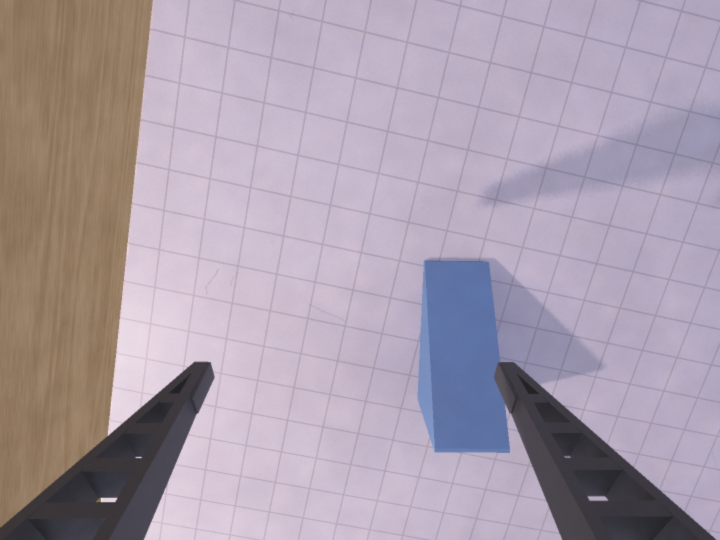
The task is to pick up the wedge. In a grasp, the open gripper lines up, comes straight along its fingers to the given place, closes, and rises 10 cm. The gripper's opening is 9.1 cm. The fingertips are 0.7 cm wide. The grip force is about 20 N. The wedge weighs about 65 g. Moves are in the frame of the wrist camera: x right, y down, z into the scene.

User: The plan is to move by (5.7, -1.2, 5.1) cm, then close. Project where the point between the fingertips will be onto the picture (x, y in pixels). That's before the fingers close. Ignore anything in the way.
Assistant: (478, 312)

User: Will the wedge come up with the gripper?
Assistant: No.

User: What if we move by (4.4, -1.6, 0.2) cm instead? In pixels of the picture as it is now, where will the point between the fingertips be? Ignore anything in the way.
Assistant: (489, 318)

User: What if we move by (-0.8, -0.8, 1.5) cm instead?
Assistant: (334, 337)

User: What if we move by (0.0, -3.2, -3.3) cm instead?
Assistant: (352, 271)

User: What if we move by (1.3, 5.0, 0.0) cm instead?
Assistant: (395, 523)
